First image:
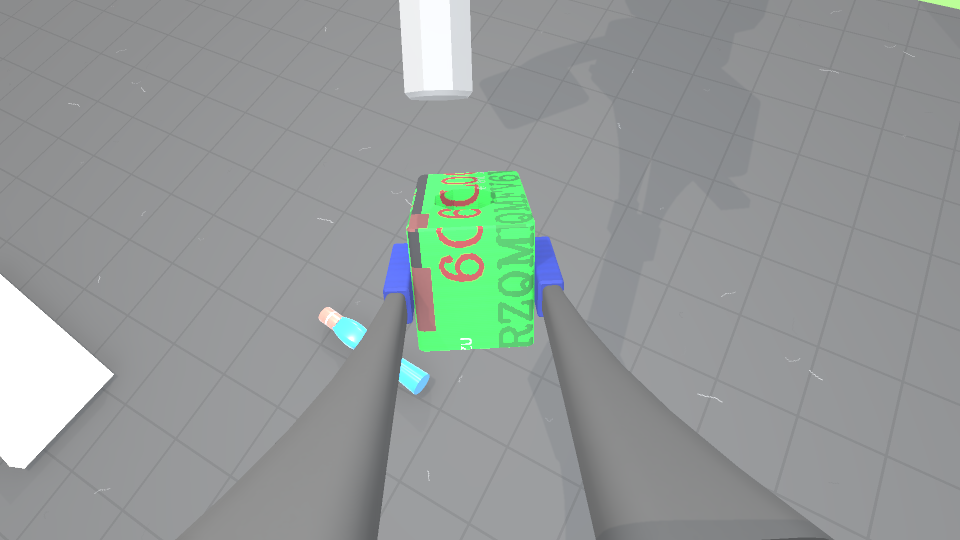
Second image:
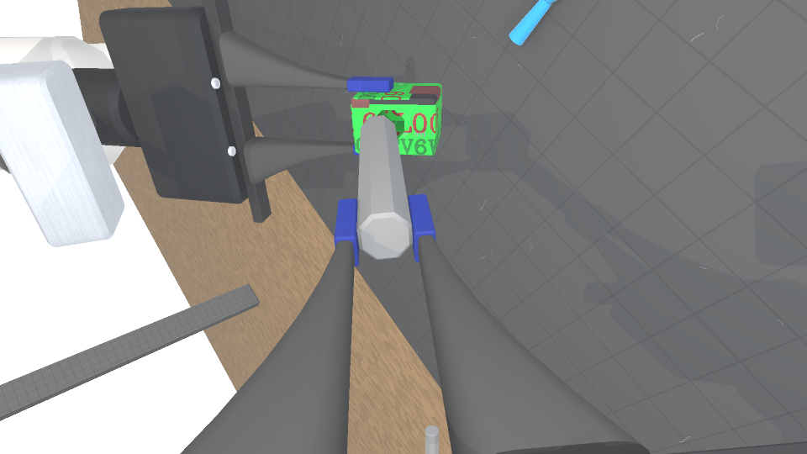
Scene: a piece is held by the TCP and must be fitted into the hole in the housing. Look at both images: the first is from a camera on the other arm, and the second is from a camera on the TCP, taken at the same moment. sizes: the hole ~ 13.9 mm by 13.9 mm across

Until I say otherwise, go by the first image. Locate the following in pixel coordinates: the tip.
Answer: (439, 98)

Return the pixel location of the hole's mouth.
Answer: (465, 198)

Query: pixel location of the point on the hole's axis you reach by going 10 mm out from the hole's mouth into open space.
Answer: (463, 154)

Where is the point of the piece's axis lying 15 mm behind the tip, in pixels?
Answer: (435, 19)

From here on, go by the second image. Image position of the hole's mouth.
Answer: (389, 125)

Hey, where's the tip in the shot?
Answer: (378, 131)

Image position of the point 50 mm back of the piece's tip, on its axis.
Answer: (381, 186)

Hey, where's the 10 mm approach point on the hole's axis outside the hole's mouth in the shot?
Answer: (384, 132)

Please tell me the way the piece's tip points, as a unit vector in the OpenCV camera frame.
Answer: [-0.07, -0.51, 0.85]

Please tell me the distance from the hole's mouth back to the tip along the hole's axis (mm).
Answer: 22.0 mm

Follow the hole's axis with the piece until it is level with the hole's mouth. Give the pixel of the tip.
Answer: (389, 115)

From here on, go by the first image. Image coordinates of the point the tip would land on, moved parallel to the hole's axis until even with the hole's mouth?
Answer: (446, 199)

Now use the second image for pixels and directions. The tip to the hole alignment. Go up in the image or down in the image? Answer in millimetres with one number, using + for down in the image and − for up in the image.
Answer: 4.4

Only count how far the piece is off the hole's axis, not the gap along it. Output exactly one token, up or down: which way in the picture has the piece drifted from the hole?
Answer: up

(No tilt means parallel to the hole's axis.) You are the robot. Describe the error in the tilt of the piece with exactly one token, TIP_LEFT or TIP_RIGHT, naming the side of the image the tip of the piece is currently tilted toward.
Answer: TIP_LEFT
